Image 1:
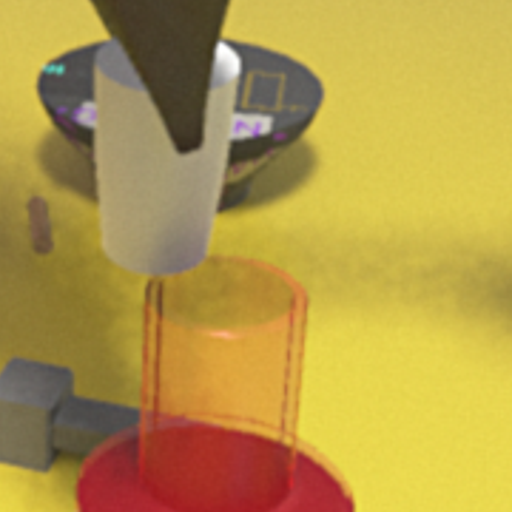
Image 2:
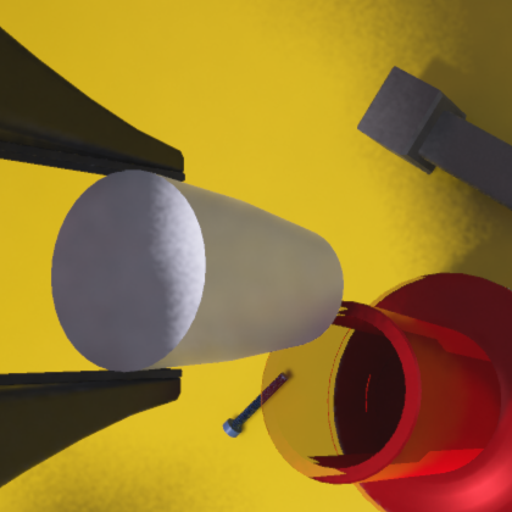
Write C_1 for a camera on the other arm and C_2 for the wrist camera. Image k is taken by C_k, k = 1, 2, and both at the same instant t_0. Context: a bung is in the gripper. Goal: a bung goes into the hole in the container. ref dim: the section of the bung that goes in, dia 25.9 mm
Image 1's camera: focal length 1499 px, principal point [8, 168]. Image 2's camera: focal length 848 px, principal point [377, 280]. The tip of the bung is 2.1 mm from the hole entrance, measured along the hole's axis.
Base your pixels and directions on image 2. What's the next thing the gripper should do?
Swing the bung's back end 5.7 deg up in the image, pivoting on its tip. Move the bung 16.6 mm down in the image and 11.9 mm toward the camera. Then push it straight in.

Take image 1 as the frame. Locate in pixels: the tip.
[154, 245]

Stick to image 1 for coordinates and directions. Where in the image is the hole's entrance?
[226, 292]

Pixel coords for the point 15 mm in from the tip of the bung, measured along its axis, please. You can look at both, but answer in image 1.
[158, 182]

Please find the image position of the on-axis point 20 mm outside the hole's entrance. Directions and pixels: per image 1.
[231, 201]

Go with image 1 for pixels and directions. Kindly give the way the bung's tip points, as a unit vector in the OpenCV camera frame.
[-0.01, 0.86, 0.51]

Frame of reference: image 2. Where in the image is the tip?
[291, 286]

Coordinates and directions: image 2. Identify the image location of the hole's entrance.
[336, 390]

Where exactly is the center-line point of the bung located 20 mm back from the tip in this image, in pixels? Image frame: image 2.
[224, 280]

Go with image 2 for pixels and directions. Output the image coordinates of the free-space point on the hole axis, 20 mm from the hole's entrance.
[273, 385]

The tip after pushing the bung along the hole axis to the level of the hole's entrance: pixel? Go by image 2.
[297, 288]

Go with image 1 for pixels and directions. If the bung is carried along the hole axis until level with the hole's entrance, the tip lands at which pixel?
[154, 254]
